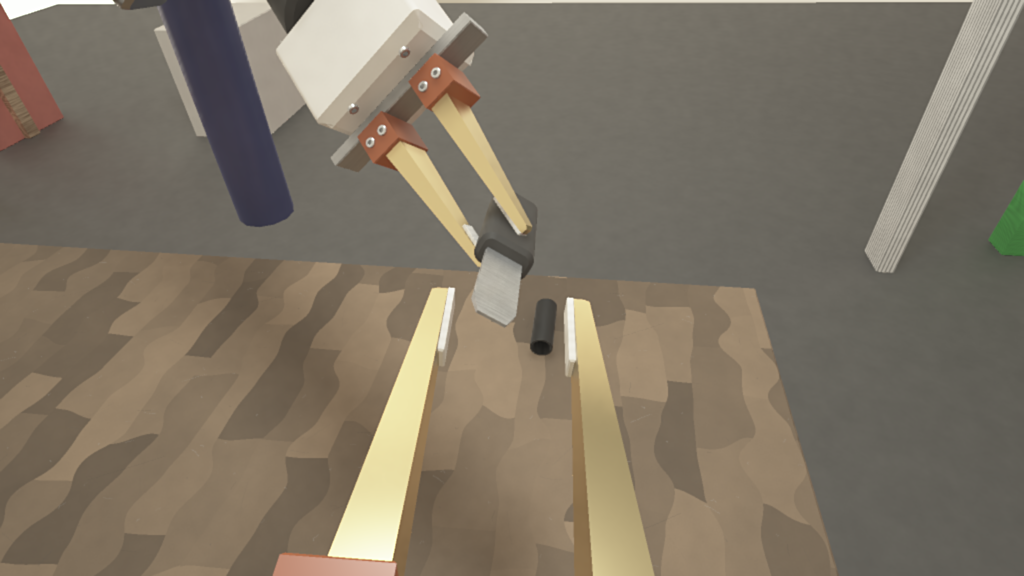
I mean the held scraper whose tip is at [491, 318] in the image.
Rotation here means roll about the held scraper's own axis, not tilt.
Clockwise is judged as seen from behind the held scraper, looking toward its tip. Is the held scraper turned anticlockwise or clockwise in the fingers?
clockwise

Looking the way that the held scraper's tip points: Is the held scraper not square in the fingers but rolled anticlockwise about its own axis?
no

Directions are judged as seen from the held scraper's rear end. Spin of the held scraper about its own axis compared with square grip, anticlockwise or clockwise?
clockwise
